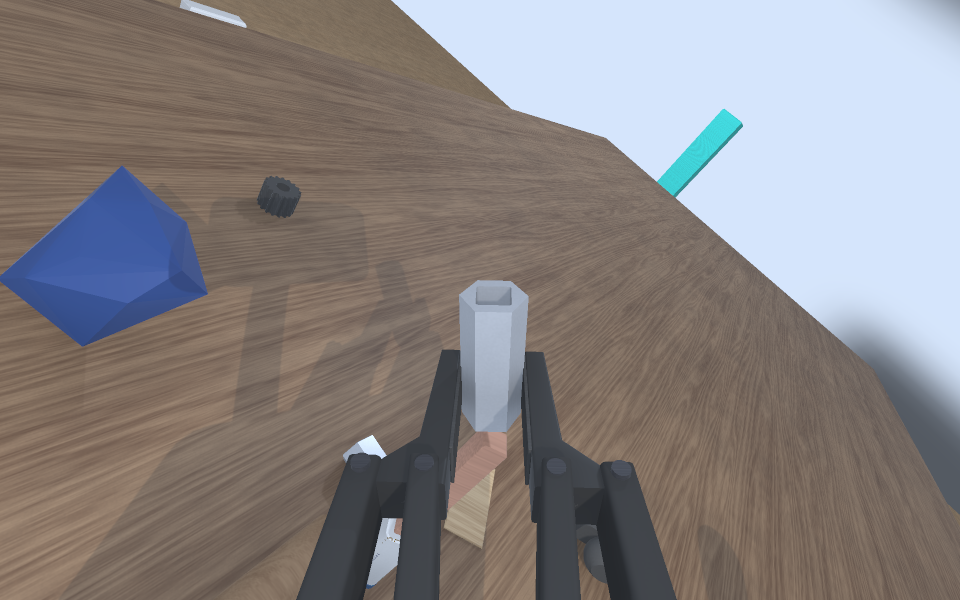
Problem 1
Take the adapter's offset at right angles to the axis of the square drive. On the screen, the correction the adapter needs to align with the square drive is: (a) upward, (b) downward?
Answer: (b) downward
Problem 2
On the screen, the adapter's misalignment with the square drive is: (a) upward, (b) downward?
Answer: (a) upward
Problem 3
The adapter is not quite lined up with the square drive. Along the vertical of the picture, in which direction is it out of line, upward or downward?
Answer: Upward
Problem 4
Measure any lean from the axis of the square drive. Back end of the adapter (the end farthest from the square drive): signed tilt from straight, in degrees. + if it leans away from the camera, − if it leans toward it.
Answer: -17°
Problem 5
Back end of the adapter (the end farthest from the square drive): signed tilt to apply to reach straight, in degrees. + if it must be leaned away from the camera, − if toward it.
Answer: 17°
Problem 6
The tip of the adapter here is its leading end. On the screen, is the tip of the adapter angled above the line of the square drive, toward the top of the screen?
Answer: No
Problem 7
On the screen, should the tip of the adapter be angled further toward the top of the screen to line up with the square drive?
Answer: Yes
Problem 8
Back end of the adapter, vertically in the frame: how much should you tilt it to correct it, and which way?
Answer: 29°, down
